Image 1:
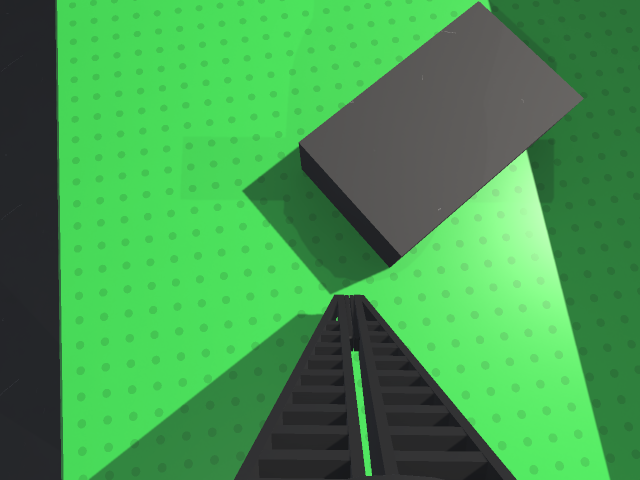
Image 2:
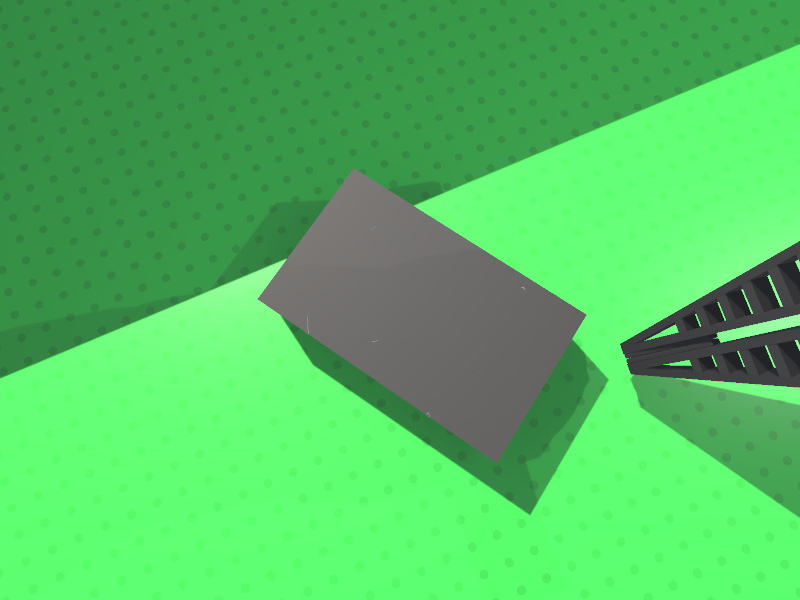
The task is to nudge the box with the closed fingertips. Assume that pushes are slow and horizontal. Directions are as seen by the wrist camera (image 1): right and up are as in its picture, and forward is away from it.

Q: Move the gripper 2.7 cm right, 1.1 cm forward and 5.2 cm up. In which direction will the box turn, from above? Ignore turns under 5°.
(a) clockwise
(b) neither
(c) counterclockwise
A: b

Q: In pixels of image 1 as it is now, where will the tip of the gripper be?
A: (417, 161)

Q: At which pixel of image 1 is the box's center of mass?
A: (433, 136)

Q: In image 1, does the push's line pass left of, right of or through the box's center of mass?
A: Through it
